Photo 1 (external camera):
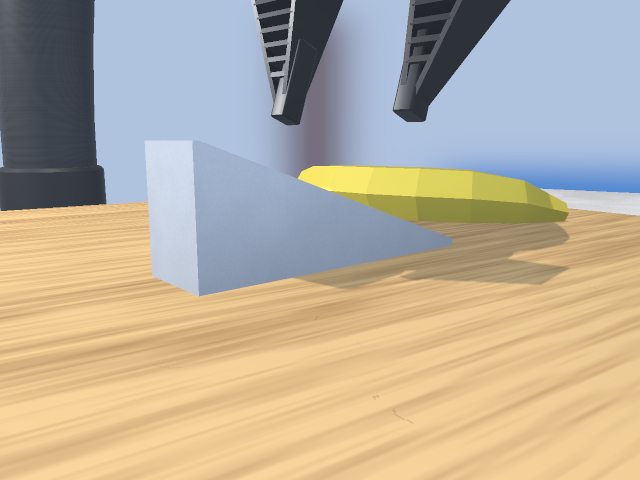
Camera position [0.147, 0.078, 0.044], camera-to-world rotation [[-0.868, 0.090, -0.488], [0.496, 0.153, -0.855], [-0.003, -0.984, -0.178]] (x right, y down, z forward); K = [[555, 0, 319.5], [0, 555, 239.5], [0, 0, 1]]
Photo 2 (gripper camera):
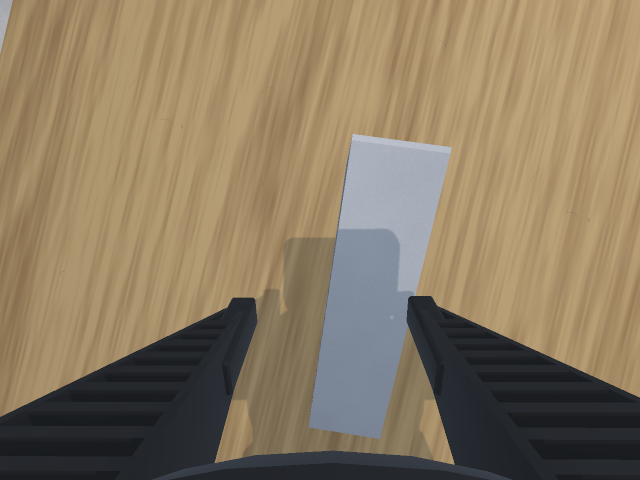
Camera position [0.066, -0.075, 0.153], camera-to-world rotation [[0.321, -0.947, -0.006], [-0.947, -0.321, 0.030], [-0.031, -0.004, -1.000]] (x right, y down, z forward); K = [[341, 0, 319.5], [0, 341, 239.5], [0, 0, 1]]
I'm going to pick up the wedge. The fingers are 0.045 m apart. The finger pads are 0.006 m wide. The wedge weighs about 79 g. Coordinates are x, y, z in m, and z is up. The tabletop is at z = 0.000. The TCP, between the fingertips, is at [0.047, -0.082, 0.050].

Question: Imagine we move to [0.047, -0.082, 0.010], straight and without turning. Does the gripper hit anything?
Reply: Yes

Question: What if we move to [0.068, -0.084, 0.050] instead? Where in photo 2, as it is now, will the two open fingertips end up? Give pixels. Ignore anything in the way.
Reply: [285, 246] and [435, 244]

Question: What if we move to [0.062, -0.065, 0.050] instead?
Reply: [219, 245] and [368, 243]

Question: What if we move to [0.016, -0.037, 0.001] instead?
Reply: [165, 320] and [264, 319]

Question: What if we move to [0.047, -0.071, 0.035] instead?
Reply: [238, 291] and [367, 290]

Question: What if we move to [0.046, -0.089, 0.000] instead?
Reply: [296, 294] and [397, 293]

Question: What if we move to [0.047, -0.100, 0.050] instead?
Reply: [312, 329] and [464, 329]

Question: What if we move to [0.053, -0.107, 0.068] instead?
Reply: [346, 334] and [530, 333]
